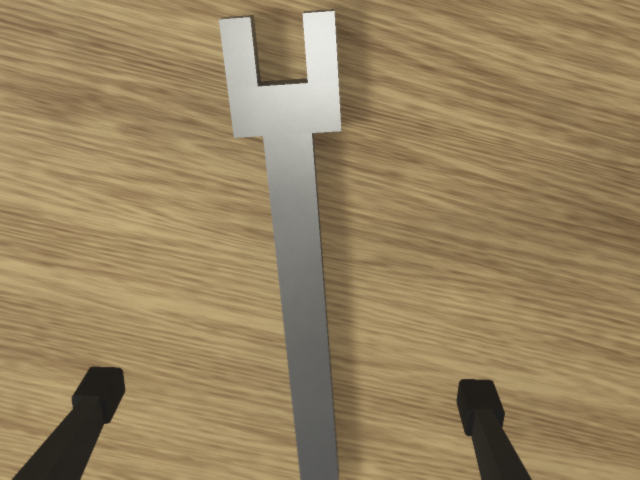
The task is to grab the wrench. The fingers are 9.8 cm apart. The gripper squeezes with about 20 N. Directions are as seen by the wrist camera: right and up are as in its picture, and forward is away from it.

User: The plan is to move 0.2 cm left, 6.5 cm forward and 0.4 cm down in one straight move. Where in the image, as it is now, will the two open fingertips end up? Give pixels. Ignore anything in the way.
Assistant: (169, 354) and (415, 362)

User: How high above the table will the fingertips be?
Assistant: 1.7 cm

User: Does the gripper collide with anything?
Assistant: No

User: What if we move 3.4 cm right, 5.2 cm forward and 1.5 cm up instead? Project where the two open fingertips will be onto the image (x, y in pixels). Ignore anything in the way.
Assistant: (257, 310) and (517, 318)

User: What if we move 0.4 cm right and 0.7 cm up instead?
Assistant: (137, 357) and (469, 368)

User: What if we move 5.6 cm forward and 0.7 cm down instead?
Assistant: (169, 365) and (425, 373)

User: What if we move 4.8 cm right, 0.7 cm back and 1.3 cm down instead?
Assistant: (284, 432) and (630, 444)
